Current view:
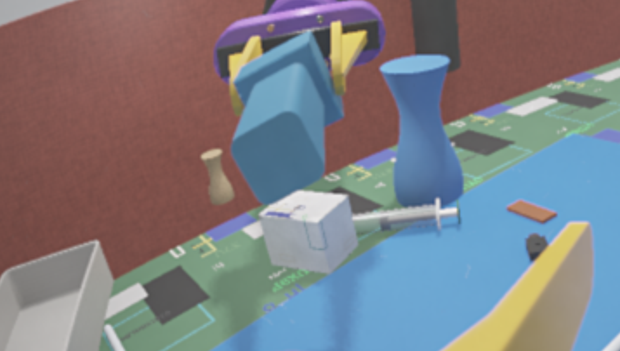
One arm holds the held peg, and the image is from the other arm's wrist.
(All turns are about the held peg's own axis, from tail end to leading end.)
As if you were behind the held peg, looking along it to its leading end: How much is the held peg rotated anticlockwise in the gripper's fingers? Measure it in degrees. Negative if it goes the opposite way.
-16.8
